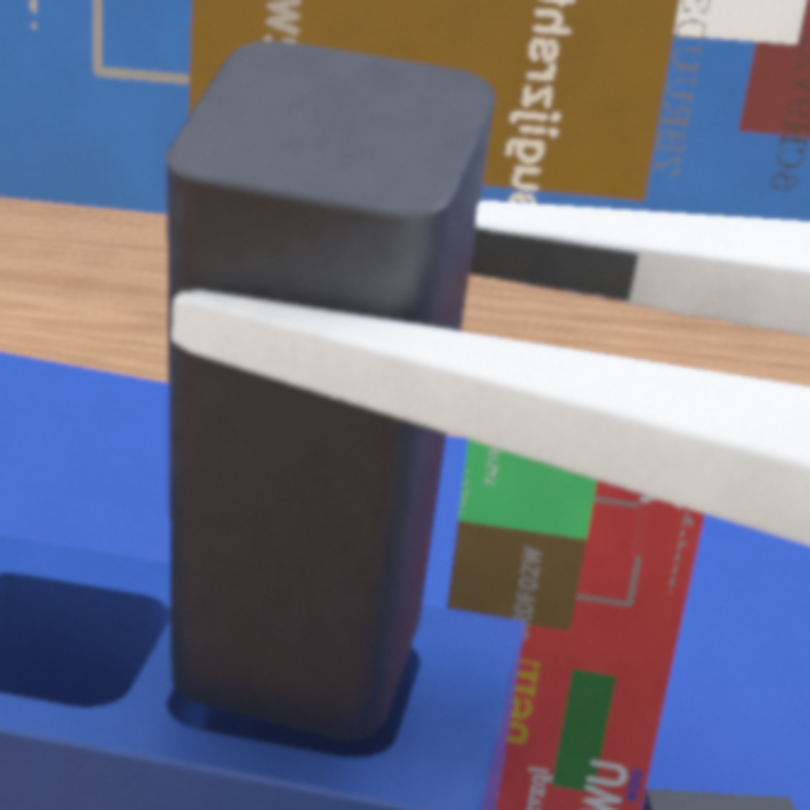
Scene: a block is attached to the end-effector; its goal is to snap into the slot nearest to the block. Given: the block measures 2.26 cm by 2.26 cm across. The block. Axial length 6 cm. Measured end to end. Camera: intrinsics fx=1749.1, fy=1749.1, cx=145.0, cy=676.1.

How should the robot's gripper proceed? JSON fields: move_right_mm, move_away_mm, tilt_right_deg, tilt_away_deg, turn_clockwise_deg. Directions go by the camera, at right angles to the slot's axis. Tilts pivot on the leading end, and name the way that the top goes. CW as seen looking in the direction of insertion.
{"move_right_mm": 0.1, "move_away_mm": 0.5, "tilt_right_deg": 0, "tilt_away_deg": 14, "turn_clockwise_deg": -3}
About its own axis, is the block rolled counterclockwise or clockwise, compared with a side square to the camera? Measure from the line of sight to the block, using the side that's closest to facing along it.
clockwise
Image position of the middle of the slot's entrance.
x=296, y=680
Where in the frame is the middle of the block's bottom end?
x=297, y=645
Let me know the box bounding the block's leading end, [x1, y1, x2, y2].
[159, 551, 429, 751]
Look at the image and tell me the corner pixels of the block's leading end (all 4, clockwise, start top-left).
x=228, y=551, x=429, y=598, x=374, y=751, x=159, y=695
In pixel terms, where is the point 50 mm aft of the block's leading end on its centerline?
x=326, y=234
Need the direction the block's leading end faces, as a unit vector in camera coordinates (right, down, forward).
[0.02, 0.67, 0.74]
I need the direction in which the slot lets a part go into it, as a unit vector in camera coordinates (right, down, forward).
[-0.02, 0.84, 0.55]
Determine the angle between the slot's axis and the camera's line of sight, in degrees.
56.7°
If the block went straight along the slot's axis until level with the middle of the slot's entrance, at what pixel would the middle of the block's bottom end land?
x=294, y=683
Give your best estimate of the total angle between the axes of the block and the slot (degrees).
14.3°
